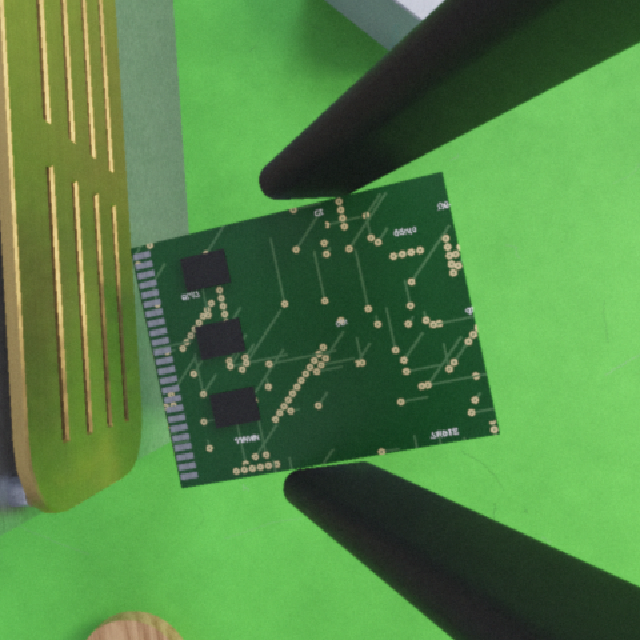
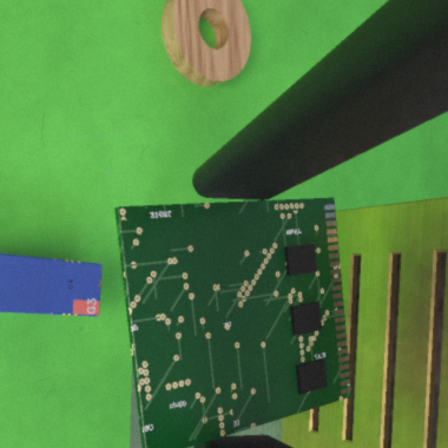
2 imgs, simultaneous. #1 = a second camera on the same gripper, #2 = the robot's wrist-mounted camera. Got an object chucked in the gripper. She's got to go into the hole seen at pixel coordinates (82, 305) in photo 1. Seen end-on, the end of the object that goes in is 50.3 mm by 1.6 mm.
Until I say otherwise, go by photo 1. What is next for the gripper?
Swing the object's back end 8° down in the image, pivoting on its leading end. Turn it 3° clockwise, as seen from its back end. Shift the object 13.9 mm up in the image and 5.1 mm toward the camera. Then push it straight in.

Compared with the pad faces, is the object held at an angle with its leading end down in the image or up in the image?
Down

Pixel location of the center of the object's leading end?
(156, 368)

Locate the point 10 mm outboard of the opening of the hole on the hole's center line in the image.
(128, 301)

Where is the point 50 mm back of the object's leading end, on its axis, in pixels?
(403, 316)

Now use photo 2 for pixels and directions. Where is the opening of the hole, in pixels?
(390, 353)

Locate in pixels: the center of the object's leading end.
(341, 298)

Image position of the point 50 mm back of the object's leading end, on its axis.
(181, 326)

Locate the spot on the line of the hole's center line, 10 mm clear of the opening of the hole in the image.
(365, 354)

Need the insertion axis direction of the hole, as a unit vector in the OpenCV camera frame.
[0.85, 0.00, 0.53]

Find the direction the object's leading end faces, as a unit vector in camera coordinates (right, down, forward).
[0.85, -0.13, 0.51]

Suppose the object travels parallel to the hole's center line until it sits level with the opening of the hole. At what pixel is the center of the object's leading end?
(373, 299)

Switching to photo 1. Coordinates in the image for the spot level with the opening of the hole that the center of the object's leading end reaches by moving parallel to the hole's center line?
(96, 372)

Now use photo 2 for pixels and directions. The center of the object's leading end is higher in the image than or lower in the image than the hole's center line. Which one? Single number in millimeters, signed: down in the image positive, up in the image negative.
-14.1

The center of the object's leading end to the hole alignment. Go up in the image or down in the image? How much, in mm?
Down, 14.1 mm
